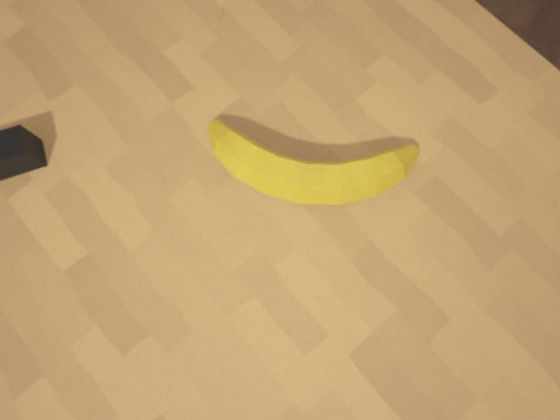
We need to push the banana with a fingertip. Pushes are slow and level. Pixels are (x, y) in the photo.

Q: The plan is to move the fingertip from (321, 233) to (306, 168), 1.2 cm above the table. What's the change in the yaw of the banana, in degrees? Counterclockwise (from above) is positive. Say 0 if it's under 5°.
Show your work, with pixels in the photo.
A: In the photo, it goes mostly up.
The center of mass is at (307, 170).
The push's line passes through the center of mass.
Pushing up, through the center of mass, slides it with almost no turn.
Answer: 0
